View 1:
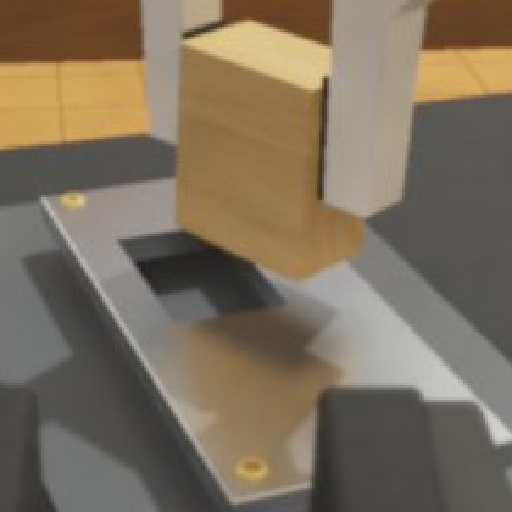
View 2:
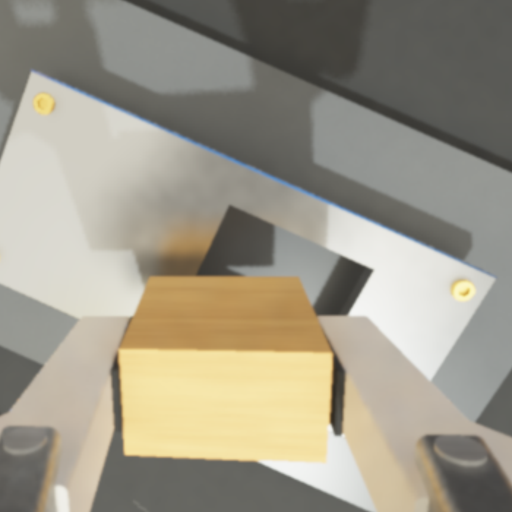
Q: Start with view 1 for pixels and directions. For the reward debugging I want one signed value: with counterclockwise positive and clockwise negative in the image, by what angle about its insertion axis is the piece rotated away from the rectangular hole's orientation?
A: 25°
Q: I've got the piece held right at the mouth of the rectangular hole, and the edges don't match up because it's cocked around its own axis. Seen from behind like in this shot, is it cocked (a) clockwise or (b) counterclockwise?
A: b
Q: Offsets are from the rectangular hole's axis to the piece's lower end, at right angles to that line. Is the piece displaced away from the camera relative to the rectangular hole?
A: No
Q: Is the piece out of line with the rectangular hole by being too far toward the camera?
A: Yes
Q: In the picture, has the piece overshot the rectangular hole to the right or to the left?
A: It has overshot to the right.
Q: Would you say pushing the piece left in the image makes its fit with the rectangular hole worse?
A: No
